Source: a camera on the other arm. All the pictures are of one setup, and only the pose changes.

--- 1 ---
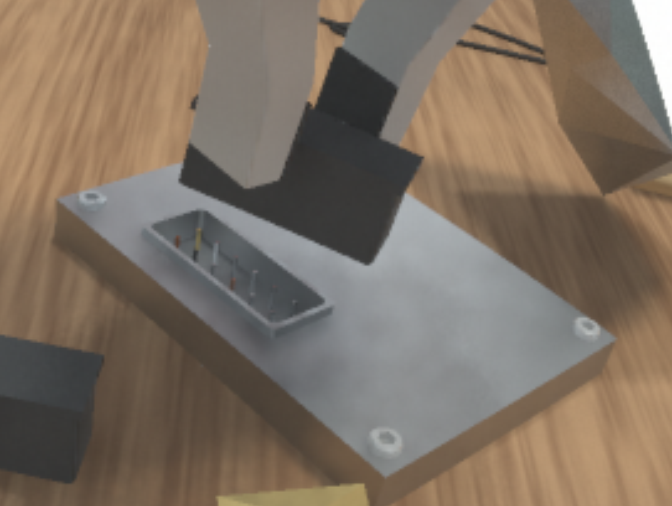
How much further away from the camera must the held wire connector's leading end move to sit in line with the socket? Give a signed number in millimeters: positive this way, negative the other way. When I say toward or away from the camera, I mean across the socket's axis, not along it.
+8.3
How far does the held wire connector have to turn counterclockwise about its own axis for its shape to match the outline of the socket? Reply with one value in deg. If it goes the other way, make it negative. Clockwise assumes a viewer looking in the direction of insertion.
-27

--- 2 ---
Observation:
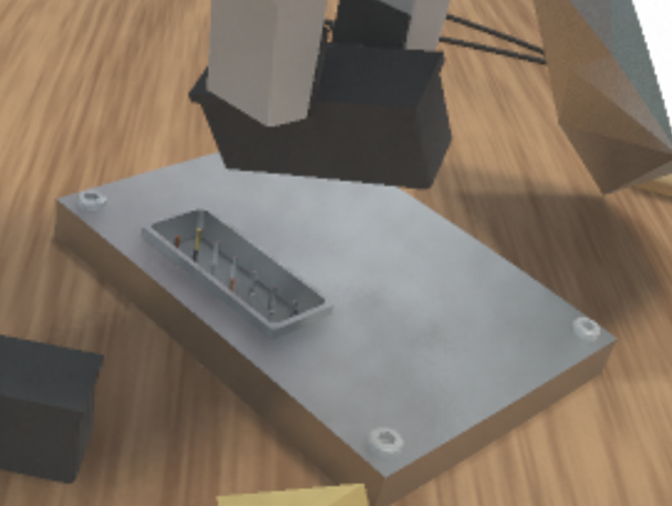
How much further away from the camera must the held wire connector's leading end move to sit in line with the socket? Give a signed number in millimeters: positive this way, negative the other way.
+13.8
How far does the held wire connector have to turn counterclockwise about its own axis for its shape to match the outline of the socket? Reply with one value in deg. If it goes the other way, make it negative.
-23

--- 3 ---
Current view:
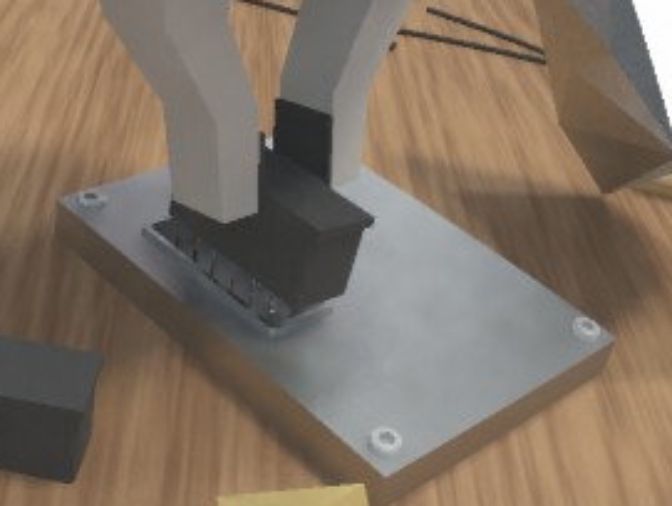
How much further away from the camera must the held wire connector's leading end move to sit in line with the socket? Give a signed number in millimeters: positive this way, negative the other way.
+3.7
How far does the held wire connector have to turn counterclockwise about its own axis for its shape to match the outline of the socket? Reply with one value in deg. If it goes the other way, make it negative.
0

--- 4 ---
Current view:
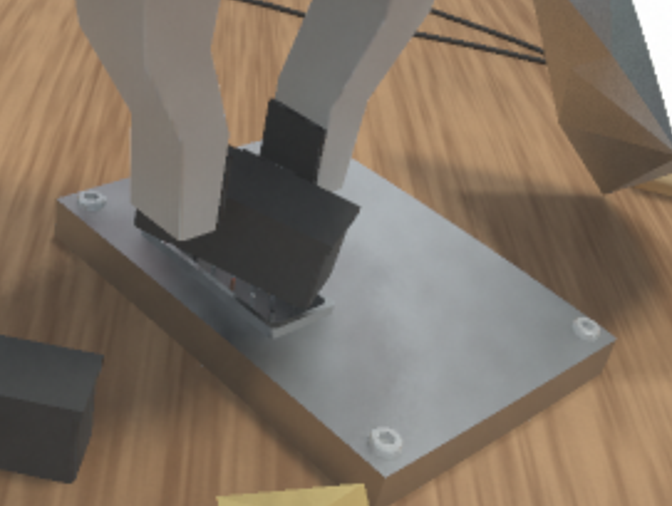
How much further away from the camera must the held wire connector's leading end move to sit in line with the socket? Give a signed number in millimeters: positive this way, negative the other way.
+2.4
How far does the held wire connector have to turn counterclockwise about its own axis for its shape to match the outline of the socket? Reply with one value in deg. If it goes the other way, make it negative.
-24

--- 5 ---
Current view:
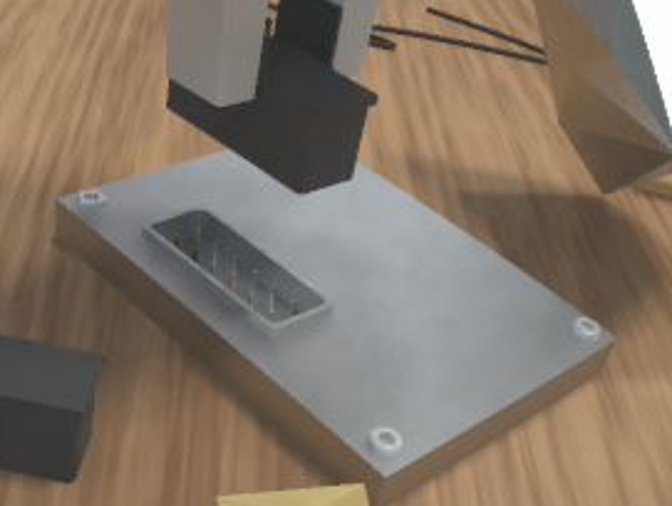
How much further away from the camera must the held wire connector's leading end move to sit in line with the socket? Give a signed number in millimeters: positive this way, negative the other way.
0.0
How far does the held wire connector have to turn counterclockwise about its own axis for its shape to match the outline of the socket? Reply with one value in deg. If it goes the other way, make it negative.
0

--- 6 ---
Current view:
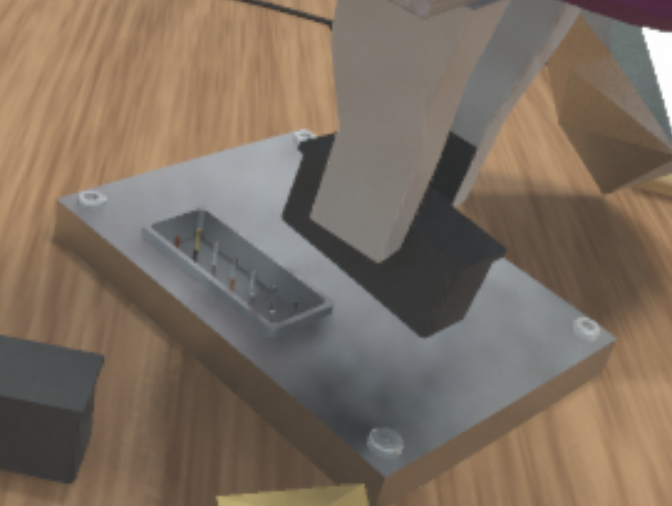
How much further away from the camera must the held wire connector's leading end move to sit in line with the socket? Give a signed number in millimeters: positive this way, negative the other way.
+6.4
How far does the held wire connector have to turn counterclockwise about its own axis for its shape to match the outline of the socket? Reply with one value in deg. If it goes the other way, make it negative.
-3

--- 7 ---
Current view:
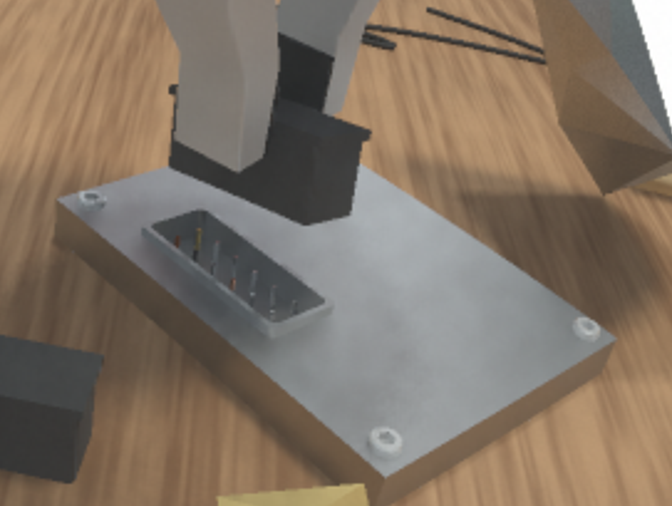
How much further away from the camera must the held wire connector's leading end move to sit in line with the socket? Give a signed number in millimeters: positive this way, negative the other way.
-5.8
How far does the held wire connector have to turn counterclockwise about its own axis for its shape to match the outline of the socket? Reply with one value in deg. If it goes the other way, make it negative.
-3

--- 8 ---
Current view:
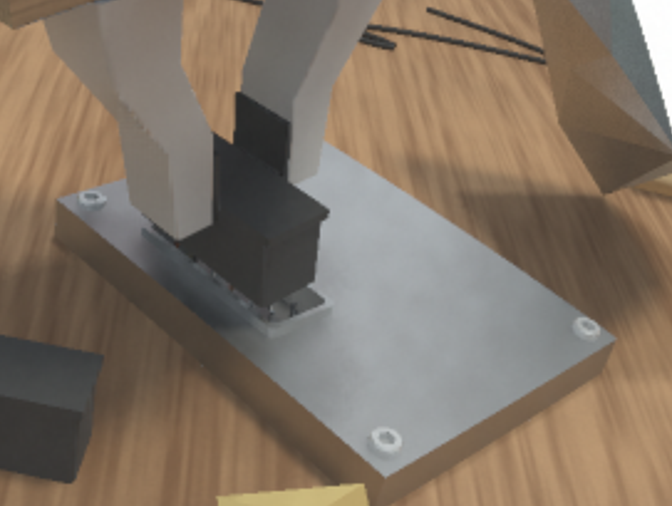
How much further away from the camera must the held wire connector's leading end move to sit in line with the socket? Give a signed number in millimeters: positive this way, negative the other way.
+0.5
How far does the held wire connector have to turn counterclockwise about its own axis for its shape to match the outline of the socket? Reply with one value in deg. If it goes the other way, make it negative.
0
